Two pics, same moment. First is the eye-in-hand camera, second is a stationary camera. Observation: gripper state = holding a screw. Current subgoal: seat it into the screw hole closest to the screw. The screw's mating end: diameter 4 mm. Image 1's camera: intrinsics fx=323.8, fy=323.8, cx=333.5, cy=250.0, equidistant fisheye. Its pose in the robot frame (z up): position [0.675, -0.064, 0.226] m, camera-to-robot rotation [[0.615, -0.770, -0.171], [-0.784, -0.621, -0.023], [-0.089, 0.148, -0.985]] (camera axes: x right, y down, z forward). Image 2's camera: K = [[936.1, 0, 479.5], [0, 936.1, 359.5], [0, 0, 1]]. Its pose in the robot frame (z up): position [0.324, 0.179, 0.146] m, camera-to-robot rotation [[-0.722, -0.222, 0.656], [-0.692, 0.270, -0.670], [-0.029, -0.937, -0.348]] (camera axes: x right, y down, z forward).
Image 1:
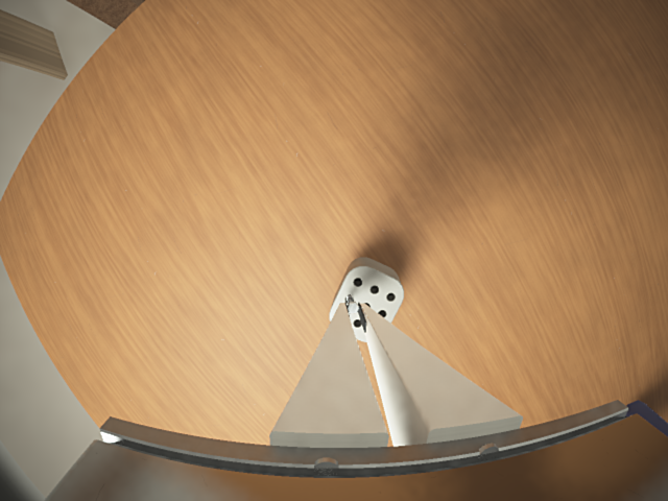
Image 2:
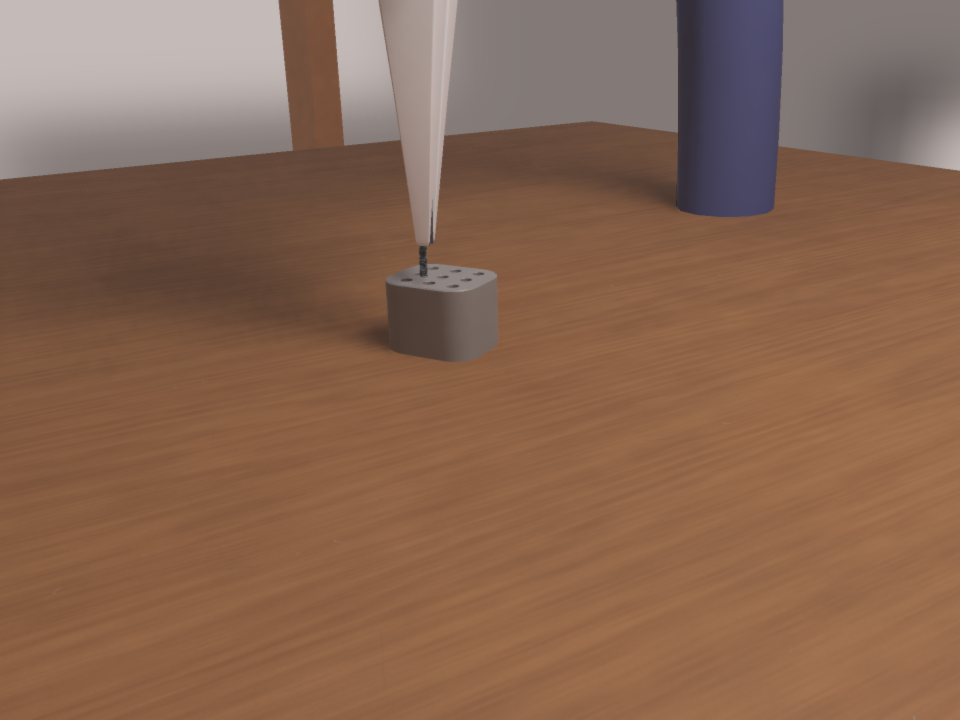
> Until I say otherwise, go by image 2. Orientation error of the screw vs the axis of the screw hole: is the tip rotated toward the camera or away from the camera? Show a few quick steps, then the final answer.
Tip at [423, 276]
10 mm back along its center line: [423, 254]
If it were straight, that would be at [422, 254]
The difference has a component of 0.7 px away from the camera
At about 0.54 px/mm, that's 0.7 / 0.54 = 1.3 mm
Its rear end leans asin(1.3 / 10) = 7° that way, so its tip points toward the camera
Answer: toward
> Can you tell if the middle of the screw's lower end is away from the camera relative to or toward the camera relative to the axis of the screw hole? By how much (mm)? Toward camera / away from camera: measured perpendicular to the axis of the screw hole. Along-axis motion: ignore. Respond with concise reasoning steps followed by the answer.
Image 2: tip at [423, 276], screw hole at [429, 282]
Image 1: tip at [349, 297], screw hole at [349, 299]
Let g be the gap along the axis, d the offset away from image 2's camera, and s the offset to the right in image 2
s ≈ -2.4 mm
In image 2 it looks 2.9 mm out along the axis: 0.96 g + 0.27 d = 2.9
In image 1 it looks -0.1 mm across the axis (right is positive): 0.96 d + 0.29 s = -0.1
Solving: g = 2.8 mm, d = 0.6 mm
Answer: away, 0.6 mm
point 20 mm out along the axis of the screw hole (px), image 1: [348, 310]
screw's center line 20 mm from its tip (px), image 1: [352, 307]
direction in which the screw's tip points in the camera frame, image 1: [-0.04, -0.15, 0.99]
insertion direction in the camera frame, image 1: [0.09, -0.15, 0.98]
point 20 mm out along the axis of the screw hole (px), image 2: [427, 239]
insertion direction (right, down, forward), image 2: [0.03, 0.94, 0.35]
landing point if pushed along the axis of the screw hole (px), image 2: [423, 282]
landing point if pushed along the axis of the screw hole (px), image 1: [349, 295]
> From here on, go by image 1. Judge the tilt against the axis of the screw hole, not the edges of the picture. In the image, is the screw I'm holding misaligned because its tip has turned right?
No
